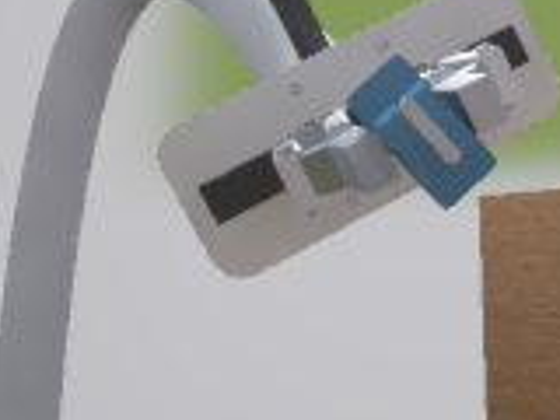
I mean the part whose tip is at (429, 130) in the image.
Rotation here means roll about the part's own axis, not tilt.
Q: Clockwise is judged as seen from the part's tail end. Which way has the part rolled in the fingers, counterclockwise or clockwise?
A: clockwise

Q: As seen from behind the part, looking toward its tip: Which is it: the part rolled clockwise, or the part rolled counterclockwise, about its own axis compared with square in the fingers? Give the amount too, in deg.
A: clockwise, 15°

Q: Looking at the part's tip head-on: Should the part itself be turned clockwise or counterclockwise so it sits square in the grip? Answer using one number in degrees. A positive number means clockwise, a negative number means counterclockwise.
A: 15

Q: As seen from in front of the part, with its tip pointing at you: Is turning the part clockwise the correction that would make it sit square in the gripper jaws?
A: yes
